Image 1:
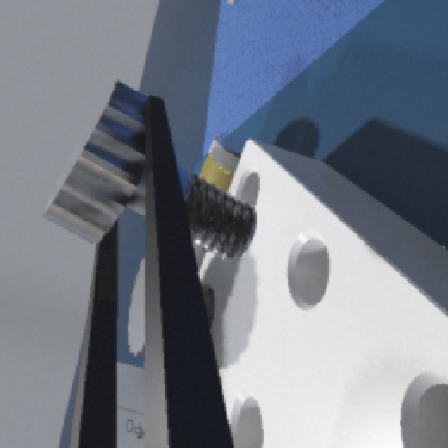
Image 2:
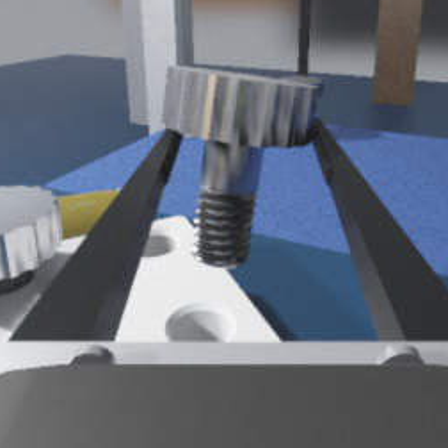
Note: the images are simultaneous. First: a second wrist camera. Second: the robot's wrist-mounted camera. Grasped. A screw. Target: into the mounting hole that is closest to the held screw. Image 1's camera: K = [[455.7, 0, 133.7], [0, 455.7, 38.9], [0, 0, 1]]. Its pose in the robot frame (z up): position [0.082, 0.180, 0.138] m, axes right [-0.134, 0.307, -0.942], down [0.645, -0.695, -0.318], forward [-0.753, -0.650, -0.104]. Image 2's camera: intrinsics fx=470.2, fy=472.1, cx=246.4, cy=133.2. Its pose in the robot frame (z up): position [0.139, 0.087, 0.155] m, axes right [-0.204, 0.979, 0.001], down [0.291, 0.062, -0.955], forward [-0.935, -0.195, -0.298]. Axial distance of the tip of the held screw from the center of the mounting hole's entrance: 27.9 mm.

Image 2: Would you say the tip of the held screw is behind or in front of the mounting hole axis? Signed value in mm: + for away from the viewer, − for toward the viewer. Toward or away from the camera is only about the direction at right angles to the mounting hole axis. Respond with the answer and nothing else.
-1
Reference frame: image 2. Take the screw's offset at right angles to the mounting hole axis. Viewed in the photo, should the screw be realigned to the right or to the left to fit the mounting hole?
Left
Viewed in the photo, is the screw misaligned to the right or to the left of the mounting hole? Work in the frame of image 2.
Right
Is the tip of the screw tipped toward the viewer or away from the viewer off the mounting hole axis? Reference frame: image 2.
Toward
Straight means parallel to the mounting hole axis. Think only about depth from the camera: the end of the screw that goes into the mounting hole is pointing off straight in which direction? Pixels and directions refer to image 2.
Toward the camera
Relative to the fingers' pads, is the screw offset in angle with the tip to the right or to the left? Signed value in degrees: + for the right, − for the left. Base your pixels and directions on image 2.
-8.0
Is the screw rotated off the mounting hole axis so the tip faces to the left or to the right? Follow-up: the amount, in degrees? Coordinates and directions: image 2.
Left, 8.7 deg
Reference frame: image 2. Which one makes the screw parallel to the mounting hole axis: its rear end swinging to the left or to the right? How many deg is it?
Left, 8.7 deg
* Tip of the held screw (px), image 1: (241, 234)
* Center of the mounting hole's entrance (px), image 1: (307, 268)
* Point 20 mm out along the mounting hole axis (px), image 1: (253, 252)
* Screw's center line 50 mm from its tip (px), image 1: (108, 160)
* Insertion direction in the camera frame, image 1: [0.94, 0.32, 0.10]
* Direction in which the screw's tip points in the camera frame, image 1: [0.87, 0.49, 0.04]
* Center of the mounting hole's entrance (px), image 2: (200, 325)
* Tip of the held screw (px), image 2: (219, 256)
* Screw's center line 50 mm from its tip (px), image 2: (239, 108)
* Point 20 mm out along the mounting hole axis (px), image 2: (199, 276)
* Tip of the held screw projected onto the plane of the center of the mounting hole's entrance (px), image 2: (220, 325)
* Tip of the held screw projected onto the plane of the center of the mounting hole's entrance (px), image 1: (317, 256)
